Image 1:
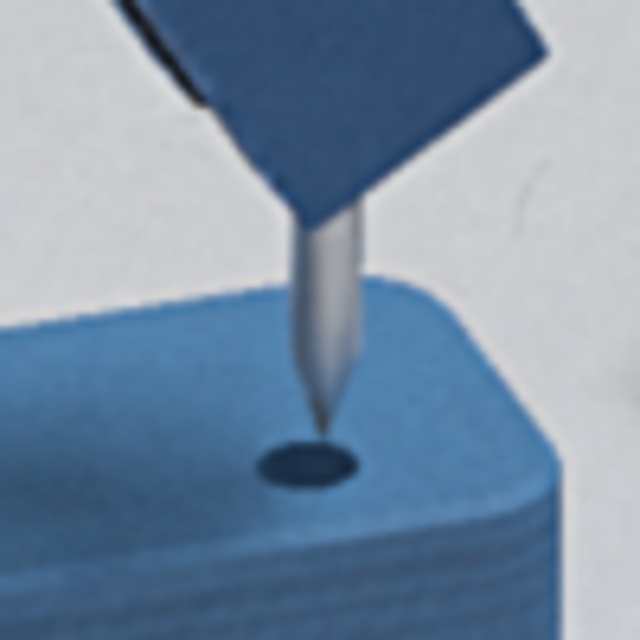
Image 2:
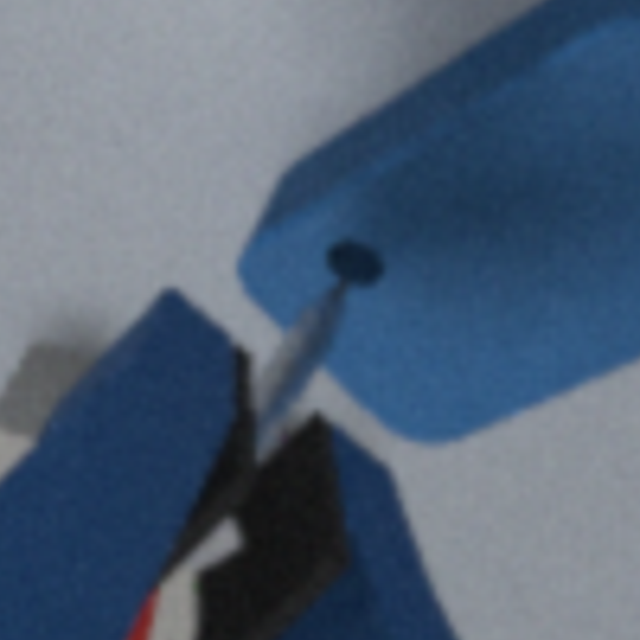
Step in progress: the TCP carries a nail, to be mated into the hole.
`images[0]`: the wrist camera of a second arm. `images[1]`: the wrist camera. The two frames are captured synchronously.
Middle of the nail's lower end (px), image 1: [322, 434]
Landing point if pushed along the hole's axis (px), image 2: [350, 271]
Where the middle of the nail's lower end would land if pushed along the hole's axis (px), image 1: [323, 458]
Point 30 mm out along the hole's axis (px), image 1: [292, 31]
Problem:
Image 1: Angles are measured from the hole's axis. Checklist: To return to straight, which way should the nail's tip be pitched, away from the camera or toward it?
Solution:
The tip should be pitched 7° toward the camera.
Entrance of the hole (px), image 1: [308, 465]
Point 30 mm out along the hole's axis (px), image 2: [271, 468]
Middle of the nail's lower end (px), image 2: [346, 281]
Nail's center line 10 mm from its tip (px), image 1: [324, 304]
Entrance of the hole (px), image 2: [354, 263]
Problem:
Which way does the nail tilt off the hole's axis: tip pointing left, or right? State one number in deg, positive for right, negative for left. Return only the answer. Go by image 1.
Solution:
-2
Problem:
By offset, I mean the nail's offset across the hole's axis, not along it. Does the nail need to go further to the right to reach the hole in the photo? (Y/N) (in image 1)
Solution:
N
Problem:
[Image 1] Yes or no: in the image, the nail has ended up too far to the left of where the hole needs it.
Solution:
No
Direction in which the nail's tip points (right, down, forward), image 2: [0.42, -0.45, 0.79]
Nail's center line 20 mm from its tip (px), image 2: [274, 395]
